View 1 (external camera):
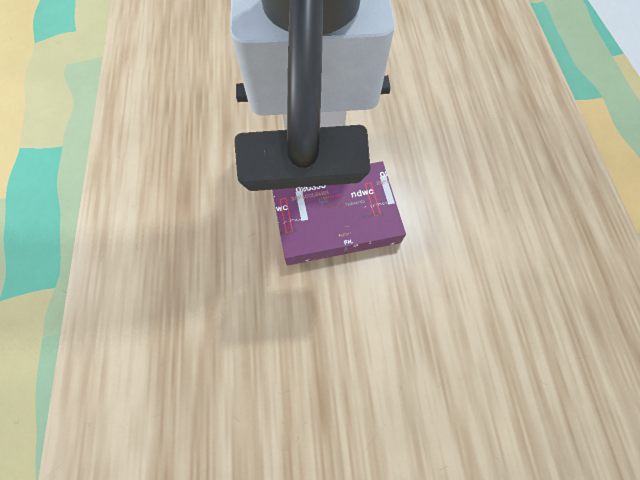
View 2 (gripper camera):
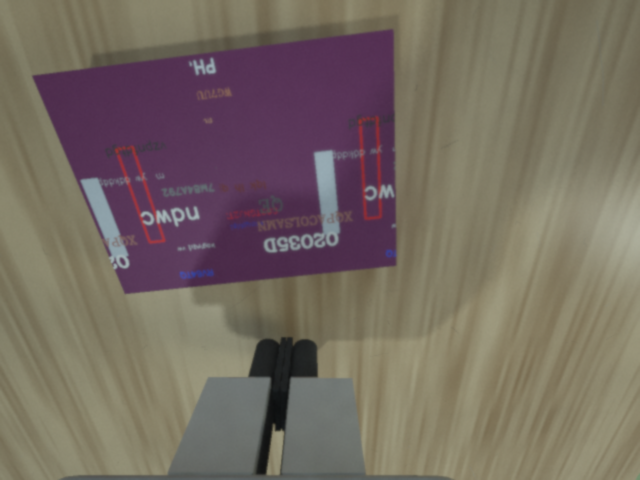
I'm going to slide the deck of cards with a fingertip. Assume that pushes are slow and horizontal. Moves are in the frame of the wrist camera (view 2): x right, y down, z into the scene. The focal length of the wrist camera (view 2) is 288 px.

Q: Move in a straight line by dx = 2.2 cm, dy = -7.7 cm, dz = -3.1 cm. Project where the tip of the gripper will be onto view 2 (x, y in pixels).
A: (347, 141)

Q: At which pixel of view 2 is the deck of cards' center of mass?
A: (244, 177)

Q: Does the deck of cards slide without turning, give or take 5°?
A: No

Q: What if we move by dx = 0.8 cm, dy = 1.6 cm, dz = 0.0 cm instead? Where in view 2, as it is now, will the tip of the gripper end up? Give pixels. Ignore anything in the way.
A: (307, 394)

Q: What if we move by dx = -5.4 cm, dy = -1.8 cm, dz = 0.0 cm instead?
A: (154, 311)

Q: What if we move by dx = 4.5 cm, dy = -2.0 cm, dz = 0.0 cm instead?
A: (396, 306)
